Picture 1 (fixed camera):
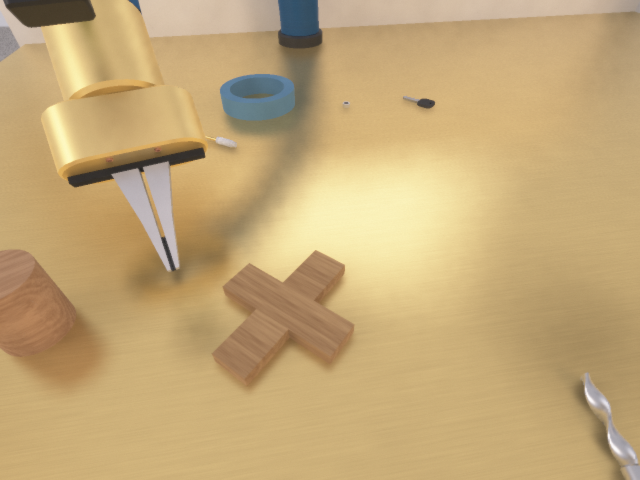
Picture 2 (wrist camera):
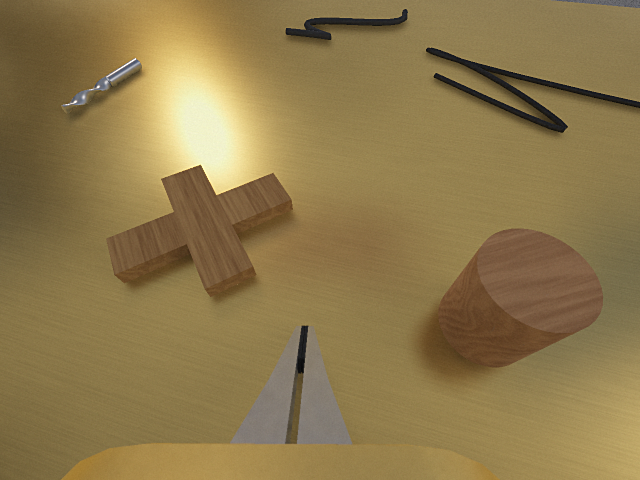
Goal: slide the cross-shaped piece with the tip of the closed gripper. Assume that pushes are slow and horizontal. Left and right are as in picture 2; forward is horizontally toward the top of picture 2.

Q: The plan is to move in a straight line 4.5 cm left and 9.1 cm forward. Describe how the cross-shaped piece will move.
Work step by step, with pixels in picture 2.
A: The push goes from (305, 332) to (242, 199).
In picture 2, it goes mostly up.
The center of mass is at (205, 223).
The push's line passes right of the center of mass.
Pushing up, right of the center of mass, turns it counterclockwise.
Answer: It slides, and turns counterclockwise by about 20° (seen from above).

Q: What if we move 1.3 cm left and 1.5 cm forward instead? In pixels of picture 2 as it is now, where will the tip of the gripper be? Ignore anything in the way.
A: (282, 305)

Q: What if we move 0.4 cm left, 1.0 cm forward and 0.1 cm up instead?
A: (298, 312)
